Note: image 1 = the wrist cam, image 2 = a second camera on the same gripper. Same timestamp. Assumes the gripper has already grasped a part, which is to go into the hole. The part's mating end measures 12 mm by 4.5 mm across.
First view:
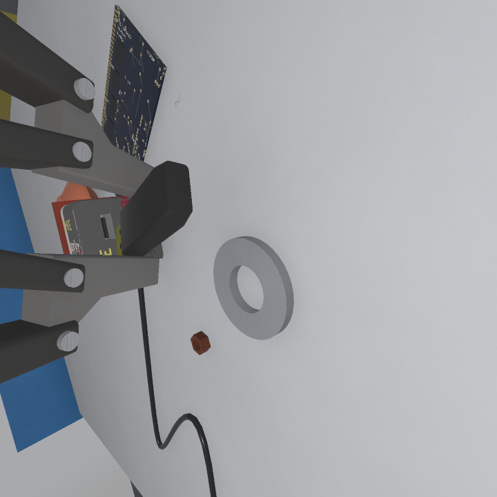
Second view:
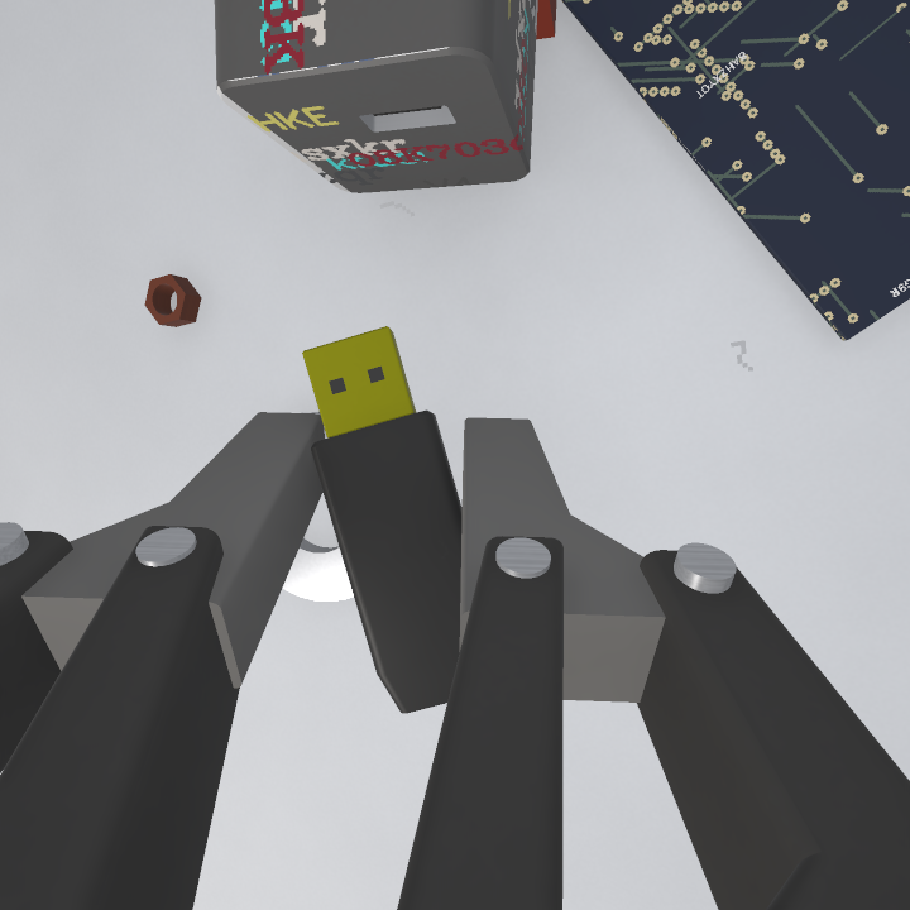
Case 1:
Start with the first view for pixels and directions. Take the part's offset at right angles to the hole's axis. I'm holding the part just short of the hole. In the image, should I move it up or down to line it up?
up
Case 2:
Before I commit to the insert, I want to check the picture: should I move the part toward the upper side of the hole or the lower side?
Move it toward the upper side in the picture.
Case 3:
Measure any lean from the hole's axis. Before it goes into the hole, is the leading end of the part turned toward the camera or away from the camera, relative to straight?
away
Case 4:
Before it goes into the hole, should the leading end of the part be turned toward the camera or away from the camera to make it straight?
toward
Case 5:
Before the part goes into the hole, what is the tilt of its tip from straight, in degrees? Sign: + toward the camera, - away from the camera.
-3°
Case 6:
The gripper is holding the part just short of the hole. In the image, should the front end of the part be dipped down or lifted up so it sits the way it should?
up
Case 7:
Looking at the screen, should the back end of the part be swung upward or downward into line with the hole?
downward
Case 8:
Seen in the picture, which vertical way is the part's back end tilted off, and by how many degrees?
Up, 18°
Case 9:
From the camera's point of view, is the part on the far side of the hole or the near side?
The near side
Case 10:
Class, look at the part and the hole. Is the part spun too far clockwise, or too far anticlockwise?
clockwise
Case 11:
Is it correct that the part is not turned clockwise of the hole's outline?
No
